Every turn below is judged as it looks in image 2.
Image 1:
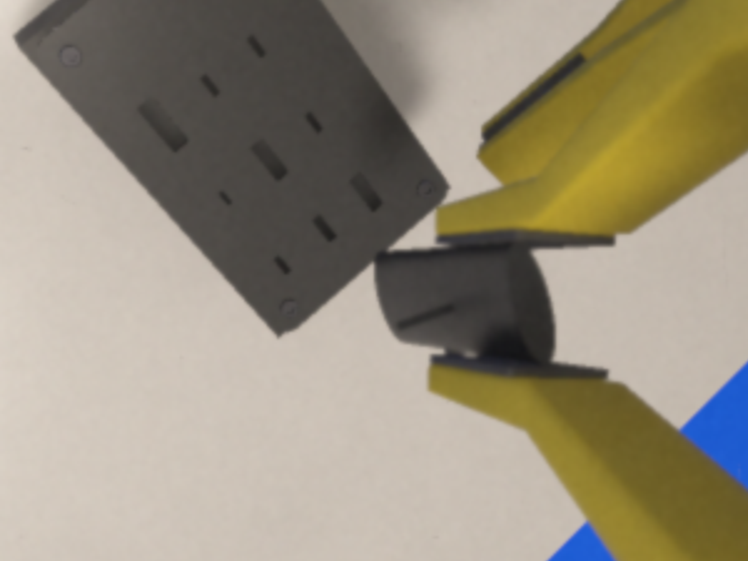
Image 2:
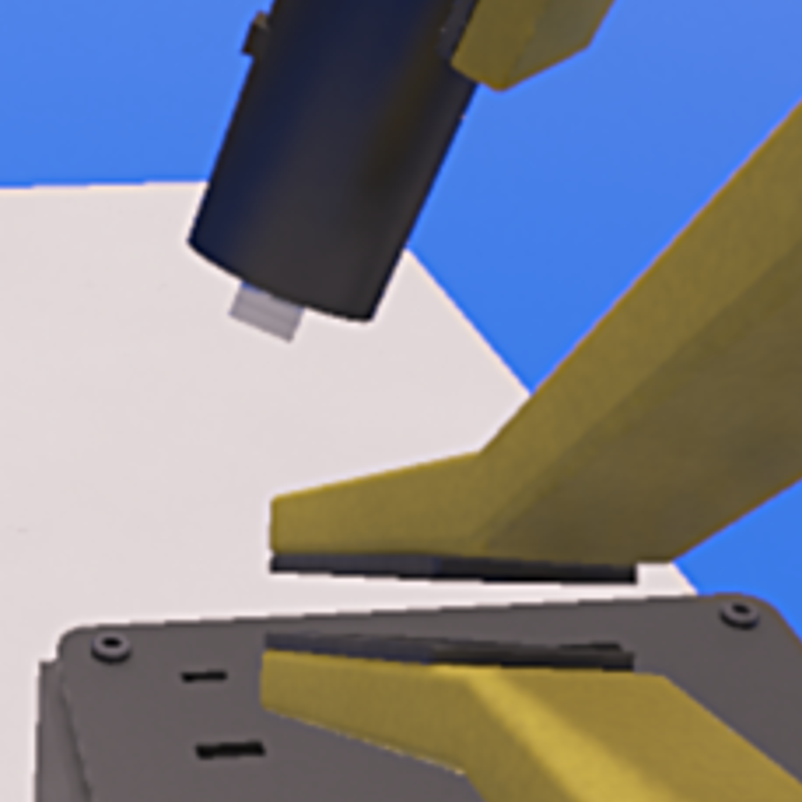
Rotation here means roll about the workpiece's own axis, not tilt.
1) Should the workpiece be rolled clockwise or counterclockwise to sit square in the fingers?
Clockwise
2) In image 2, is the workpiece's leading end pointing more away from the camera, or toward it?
Away
